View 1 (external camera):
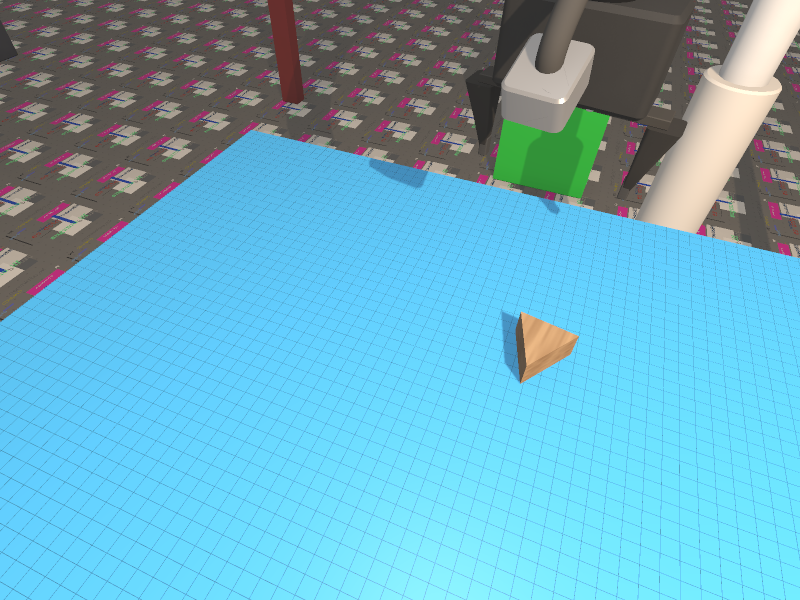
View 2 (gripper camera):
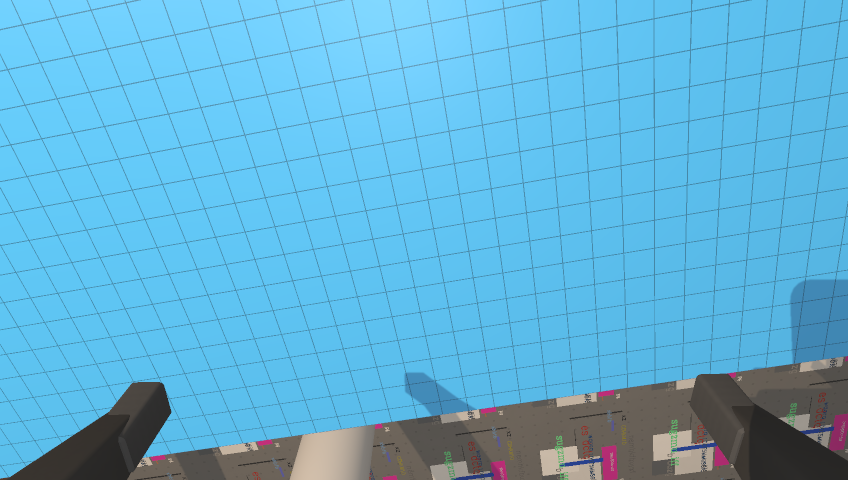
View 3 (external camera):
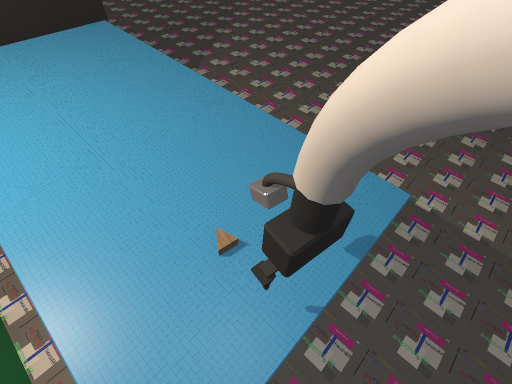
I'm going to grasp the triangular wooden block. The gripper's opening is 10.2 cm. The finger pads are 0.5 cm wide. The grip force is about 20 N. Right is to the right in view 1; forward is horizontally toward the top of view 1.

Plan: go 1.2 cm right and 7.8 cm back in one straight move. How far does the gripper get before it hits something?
All the way
